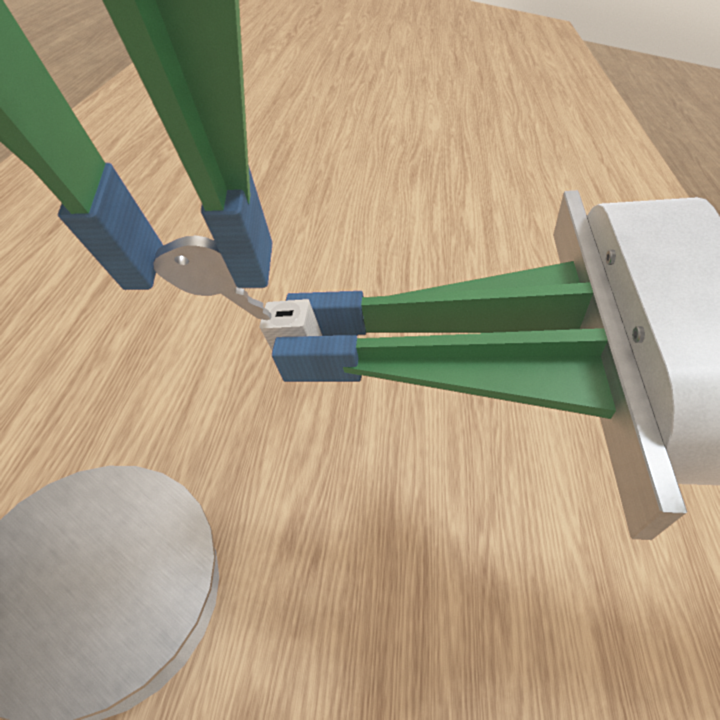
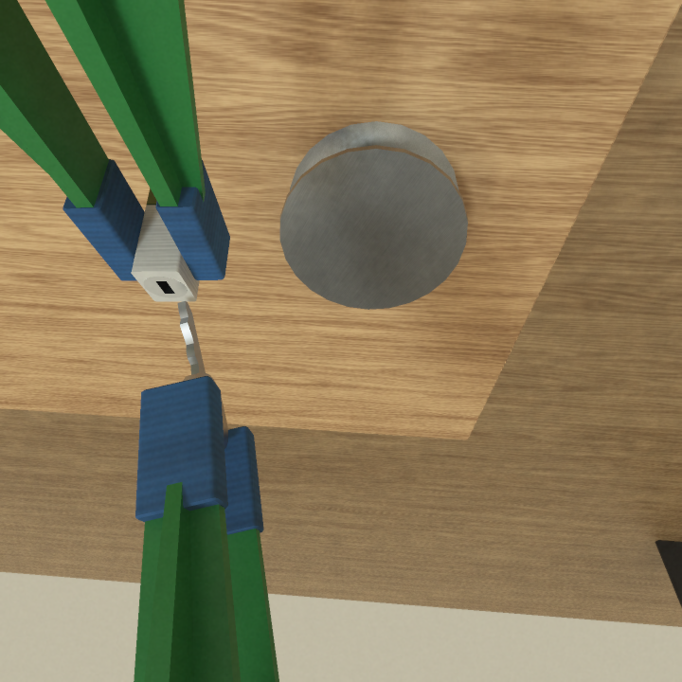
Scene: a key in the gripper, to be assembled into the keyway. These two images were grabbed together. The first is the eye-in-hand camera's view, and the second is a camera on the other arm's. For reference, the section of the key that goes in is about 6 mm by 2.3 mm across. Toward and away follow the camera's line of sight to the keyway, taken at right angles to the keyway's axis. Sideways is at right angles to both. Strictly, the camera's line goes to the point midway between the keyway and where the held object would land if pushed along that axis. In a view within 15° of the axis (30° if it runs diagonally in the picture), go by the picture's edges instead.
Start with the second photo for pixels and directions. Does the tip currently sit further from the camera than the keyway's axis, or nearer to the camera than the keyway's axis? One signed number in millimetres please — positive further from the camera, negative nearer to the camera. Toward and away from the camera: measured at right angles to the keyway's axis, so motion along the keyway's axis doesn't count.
2

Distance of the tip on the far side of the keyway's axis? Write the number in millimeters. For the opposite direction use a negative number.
2
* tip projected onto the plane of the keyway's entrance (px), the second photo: [183, 294]
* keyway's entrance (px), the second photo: [165, 287]
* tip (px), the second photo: [182, 302]
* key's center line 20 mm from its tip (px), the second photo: [196, 367]
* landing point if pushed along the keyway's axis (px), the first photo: [271, 322]
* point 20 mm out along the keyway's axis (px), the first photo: [265, 272]
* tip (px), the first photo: [269, 317]

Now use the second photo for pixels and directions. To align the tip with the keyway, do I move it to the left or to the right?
left

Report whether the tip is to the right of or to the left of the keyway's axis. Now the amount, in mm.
right, 5 mm

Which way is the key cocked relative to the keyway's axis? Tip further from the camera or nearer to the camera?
nearer

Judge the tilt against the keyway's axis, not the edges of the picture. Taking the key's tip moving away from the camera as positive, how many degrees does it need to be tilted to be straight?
8.6°
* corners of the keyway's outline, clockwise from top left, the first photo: [276, 311], [293, 310], [292, 316], [274, 317]

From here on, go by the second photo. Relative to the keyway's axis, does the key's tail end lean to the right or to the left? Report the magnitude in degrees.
right, 19.7°

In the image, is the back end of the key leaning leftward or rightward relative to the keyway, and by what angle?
Rightward, 19.7°

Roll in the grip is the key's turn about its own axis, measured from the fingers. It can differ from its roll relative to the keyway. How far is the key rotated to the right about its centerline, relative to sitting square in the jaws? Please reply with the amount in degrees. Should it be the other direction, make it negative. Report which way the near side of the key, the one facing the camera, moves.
-3.2
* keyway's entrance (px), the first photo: [284, 313]
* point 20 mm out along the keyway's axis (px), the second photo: [154, 351]

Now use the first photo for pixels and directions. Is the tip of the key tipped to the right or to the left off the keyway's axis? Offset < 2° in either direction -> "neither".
right

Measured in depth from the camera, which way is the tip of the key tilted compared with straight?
Away from the camera
